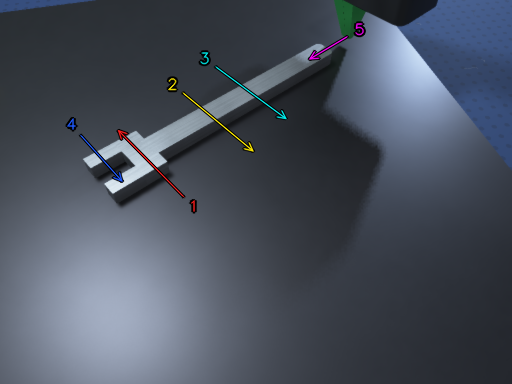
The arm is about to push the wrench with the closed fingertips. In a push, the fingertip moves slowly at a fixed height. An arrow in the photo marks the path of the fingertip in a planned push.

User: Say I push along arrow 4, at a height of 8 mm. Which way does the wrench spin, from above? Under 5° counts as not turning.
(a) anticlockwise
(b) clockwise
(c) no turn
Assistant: a
